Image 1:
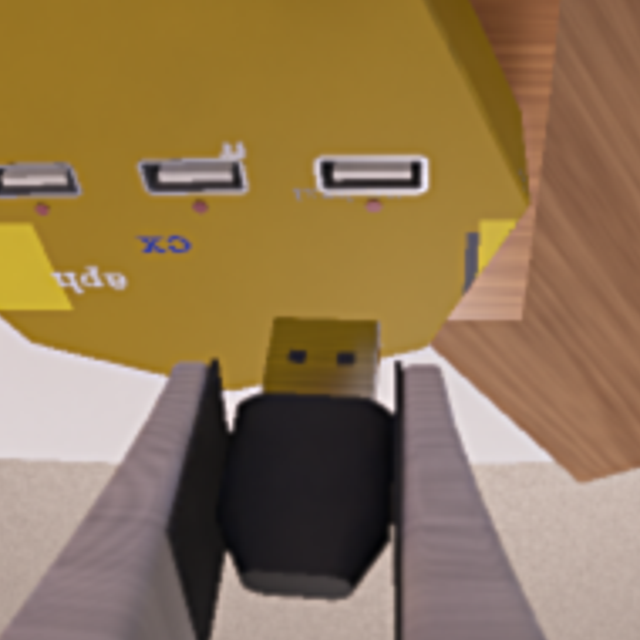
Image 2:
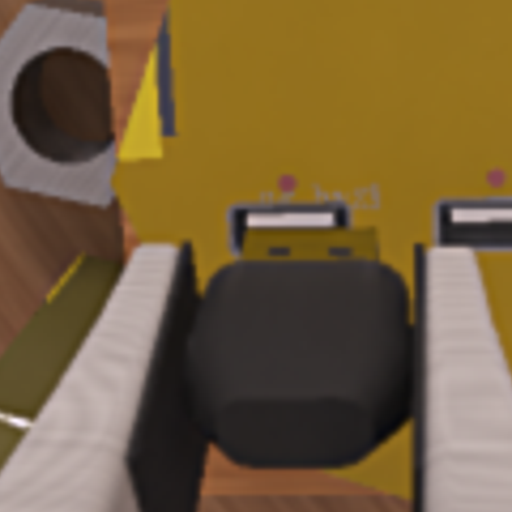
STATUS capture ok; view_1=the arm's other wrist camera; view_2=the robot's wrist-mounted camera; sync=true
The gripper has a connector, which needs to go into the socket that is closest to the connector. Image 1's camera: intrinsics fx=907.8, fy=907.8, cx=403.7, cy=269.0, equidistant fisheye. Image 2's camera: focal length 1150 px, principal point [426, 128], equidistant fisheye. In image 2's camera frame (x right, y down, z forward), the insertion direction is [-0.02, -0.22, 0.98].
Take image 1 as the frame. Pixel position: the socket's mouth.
[371, 174]
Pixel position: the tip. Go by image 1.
[328, 330]
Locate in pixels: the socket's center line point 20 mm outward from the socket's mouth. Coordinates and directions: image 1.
[363, 305]
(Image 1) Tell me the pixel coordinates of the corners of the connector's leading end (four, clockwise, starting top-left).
[273, 314], [381, 319], [381, 345], [278, 340]
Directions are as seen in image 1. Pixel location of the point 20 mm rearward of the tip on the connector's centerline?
[308, 483]
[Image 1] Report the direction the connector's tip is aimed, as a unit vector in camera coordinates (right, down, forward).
[0.05, -0.72, 0.69]
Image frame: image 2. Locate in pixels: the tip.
[313, 249]
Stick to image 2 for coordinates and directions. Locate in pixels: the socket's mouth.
[290, 230]
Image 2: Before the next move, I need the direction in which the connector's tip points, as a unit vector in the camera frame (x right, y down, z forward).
[-0.05, -0.30, 0.95]
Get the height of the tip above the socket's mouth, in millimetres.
20
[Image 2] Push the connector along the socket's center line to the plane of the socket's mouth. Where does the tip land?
[326, 189]
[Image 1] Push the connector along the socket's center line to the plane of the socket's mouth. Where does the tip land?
[339, 200]
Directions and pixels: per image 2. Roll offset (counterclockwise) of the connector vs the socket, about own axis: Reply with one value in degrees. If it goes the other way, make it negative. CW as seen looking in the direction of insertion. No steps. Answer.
-1
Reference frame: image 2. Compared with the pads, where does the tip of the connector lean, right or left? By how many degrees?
3° left
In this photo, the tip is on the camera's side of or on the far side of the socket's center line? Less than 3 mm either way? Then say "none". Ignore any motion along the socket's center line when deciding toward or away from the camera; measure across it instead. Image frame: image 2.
camera's side
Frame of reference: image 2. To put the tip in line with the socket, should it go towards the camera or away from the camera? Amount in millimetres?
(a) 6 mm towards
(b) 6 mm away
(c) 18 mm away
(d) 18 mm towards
b
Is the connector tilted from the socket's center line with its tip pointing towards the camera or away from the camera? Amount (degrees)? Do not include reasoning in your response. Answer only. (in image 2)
4° towards
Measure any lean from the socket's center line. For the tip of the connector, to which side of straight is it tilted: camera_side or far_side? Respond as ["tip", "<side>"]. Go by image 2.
["tip", "camera_side"]
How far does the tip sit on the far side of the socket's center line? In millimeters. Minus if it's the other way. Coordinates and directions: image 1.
5
